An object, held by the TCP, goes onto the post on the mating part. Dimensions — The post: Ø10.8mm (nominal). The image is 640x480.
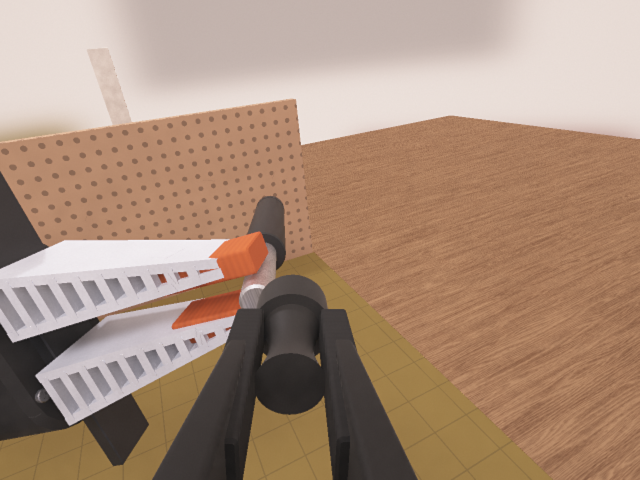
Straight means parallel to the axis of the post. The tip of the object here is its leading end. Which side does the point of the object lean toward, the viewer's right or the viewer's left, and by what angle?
The viewer's right, 2°
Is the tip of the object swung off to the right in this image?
Yes.
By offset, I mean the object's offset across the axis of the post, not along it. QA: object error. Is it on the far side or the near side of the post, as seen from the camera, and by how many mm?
Near side, 2.1 mm
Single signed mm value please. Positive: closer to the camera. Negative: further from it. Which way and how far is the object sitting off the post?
2.1
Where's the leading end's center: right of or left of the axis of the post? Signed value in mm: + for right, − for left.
10.4
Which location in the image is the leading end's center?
(292, 306)
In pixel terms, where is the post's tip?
(256, 301)
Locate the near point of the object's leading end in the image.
(294, 274)
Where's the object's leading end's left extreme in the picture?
(257, 304)
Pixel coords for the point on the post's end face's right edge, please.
(271, 302)
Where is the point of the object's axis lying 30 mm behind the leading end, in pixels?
(290, 373)
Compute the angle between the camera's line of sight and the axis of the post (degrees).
26 deg
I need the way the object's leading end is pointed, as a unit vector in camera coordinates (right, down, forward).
[-0.04, -0.30, 0.95]
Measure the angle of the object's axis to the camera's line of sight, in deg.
27 deg
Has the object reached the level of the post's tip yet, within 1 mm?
No
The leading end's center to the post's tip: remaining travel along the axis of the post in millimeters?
6.7 mm
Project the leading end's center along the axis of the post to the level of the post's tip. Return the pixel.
(291, 296)
